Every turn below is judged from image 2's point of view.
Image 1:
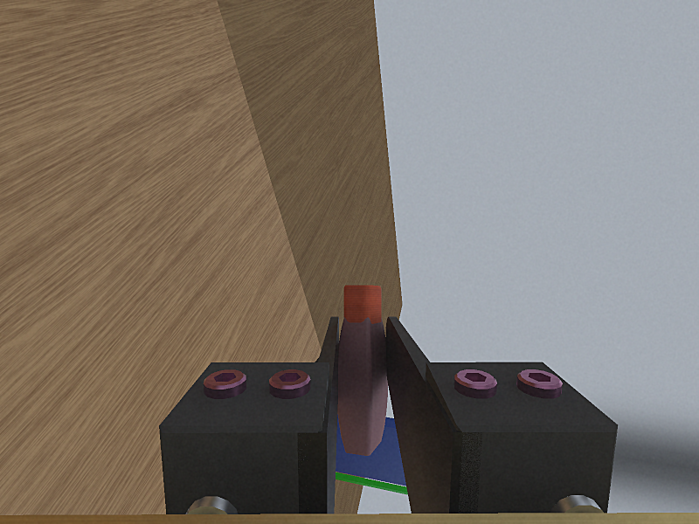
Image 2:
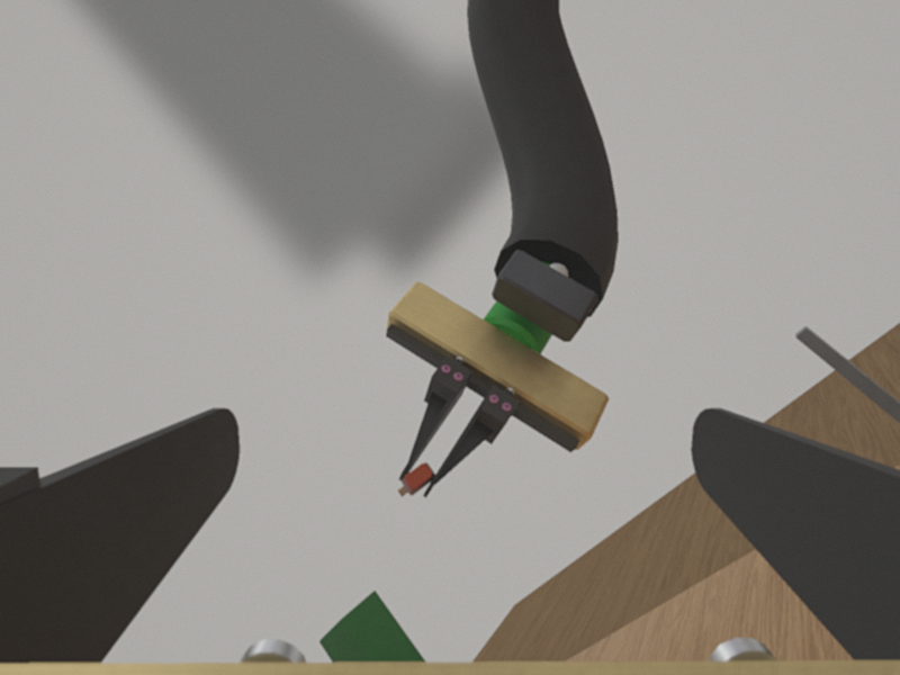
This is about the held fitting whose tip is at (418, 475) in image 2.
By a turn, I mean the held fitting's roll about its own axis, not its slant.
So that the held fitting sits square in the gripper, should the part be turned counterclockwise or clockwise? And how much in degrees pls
Counterclockwise, 21°
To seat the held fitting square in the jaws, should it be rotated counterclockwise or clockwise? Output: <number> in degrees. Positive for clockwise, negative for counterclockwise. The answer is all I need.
-21
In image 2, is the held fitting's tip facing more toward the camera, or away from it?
Toward
